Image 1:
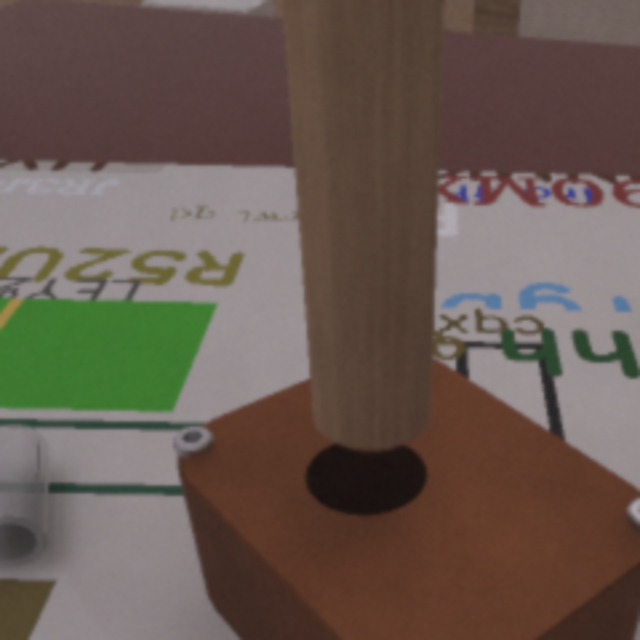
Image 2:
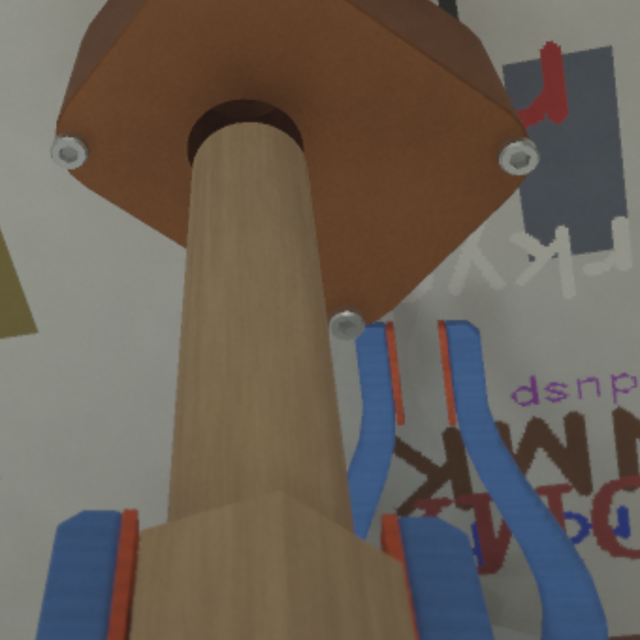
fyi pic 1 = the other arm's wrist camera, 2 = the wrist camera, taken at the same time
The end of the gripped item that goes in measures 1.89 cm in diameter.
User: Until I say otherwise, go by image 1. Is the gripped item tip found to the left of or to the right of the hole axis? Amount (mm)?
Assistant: 1 mm right
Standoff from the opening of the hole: 9 mm
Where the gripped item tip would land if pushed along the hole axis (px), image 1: (374, 466)
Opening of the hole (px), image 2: (245, 150)
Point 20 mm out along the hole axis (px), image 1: (362, 373)
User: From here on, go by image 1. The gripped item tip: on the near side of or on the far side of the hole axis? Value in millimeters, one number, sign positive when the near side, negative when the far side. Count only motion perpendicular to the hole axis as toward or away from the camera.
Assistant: -2
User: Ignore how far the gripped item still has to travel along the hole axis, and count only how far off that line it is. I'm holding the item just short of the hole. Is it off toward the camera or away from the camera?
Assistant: It's off away from the camera.
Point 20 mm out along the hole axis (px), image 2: (246, 219)
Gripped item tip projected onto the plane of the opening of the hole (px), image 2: (248, 138)
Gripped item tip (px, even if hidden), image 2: (249, 167)
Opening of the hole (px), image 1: (366, 474)
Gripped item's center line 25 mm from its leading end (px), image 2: (252, 258)
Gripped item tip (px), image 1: (372, 424)
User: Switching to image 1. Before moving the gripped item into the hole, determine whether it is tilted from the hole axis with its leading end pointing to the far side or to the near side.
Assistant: Near side
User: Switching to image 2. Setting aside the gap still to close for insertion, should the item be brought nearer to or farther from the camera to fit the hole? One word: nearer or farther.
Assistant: farther
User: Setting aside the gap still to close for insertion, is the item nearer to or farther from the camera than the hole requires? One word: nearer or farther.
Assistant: nearer
